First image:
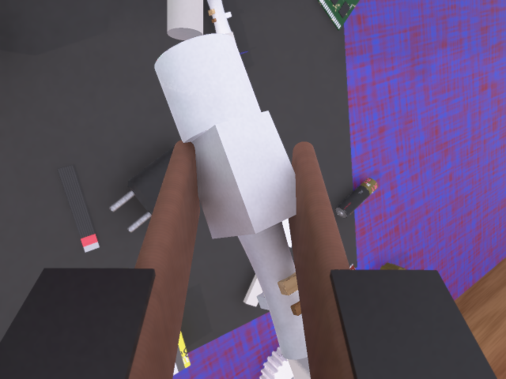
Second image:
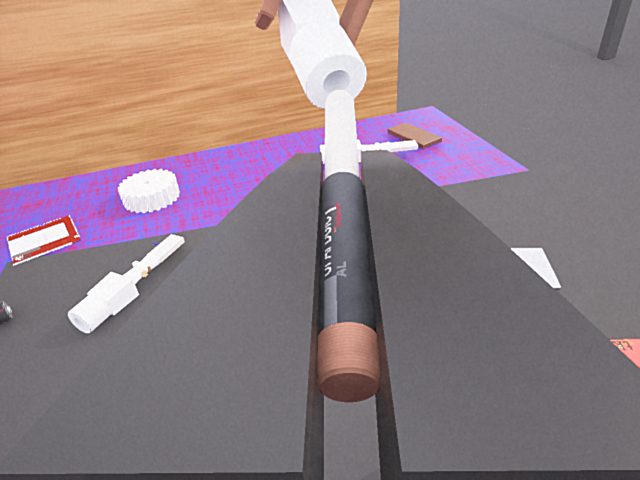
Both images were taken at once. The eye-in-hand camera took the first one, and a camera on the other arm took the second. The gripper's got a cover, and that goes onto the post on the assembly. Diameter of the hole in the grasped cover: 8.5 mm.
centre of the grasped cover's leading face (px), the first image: (194, 54)
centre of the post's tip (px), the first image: (185, 34)
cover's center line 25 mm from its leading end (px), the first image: (233, 158)
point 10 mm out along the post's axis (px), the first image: (185, 78)
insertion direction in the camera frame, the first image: [0.01, -1.00, -0.05]
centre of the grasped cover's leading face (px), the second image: (336, 82)
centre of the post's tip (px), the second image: (339, 103)
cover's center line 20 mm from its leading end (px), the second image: (316, 45)
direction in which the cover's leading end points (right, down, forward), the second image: [0.29, 0.78, -0.55]
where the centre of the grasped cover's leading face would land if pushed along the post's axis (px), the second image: (336, 91)
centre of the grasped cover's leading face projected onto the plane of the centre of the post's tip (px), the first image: (194, 30)
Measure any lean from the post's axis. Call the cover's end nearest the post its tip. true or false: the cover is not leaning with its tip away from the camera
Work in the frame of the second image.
false
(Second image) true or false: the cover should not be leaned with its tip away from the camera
true
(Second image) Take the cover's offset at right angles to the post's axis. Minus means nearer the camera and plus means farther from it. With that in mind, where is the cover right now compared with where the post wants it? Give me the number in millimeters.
-4 mm
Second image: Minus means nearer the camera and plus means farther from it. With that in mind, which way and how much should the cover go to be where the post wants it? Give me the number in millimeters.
+4 mm
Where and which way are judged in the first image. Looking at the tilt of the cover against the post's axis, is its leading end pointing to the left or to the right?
left
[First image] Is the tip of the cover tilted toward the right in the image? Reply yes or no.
no
